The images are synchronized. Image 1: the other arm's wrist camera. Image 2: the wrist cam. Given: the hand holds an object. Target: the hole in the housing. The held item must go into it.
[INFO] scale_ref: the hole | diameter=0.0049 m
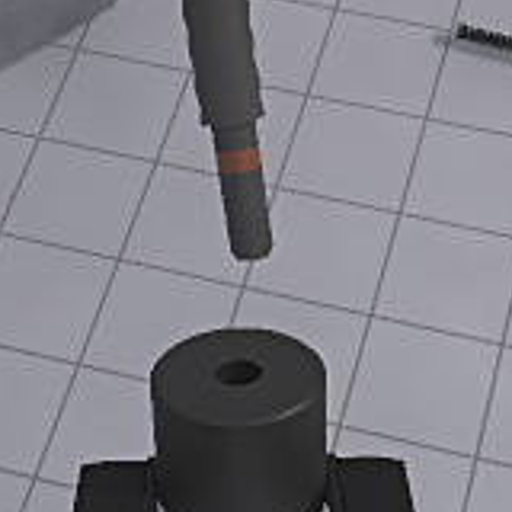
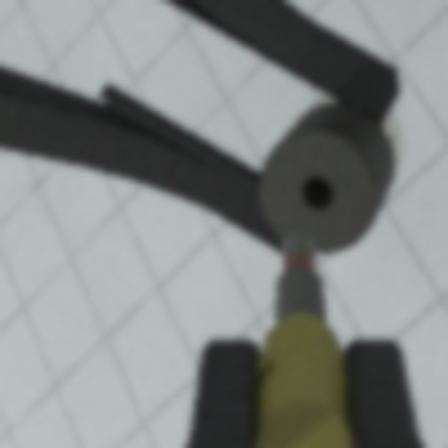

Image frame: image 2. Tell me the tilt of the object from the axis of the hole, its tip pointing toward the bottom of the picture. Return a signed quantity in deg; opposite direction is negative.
-1

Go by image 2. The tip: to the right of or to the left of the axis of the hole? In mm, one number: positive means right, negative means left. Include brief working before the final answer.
Tip at (298, 243), hole at (317, 192)
Gap along the axis ≈ 12.6 mm
Pushed straight in, it lands at (319, 209)
Its miss has a component of 2.1 px right
Scale that way ≈ 6.72 px/mm
Offset = 2.1 / 6.72 = 0.3 mm
Final answer: 0.3

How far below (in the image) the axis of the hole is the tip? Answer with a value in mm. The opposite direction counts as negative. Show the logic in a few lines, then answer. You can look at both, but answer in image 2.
Tip at (298, 243), hole at (317, 192)
Gap along the axis ≈ 12.6 mm
Pushed straight in, it lands at (319, 209)
Its miss has a component of 16.6 px toward the bottom of the picture
Scale that way ≈ 6.91 px/mm
Offset = 16.6 / 6.91 = 2.4 mm
Final answer: 2.4

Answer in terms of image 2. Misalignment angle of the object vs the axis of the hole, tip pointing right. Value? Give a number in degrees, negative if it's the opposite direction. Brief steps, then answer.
Tip at (298, 243)
30 mm back along its center line: (301, 357)
If it were straight, that would be at (232, 349)
The difference has a component of 67.7 px right
At about 8.78 px/mm, that's 67.7 / 8.78 = 7.7 mm
Its back end leans asin(7.7 / 30) = 15° that way, so its tip points left
Final answer: -15
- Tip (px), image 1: (253, 255)
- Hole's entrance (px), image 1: (237, 372)
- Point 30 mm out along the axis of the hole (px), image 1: (227, 97)
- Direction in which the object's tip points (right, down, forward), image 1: [0.16, 0.92, 0.36]
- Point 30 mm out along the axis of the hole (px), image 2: (260, 279)
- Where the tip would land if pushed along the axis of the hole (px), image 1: (256, 363)
